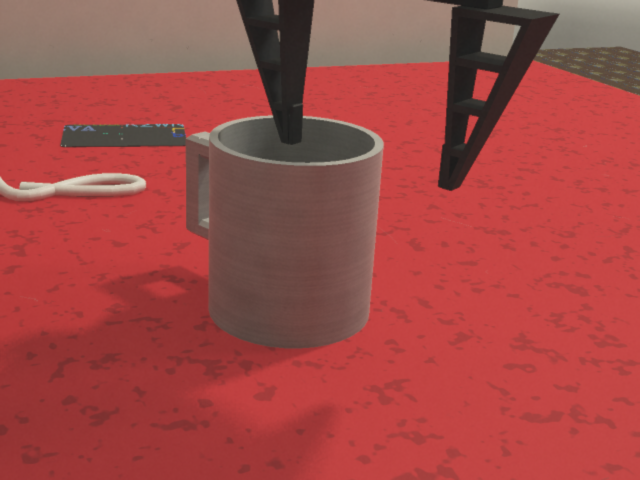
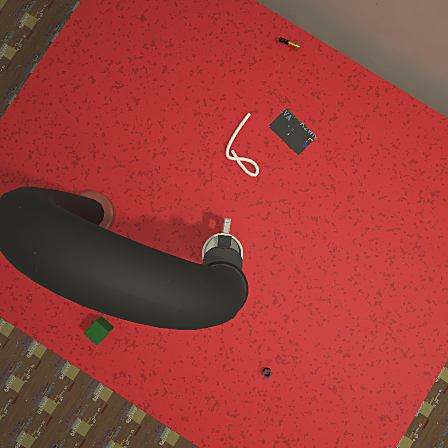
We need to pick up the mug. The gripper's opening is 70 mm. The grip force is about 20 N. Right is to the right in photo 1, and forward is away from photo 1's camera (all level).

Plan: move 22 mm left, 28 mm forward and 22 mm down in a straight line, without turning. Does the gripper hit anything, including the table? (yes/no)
yes
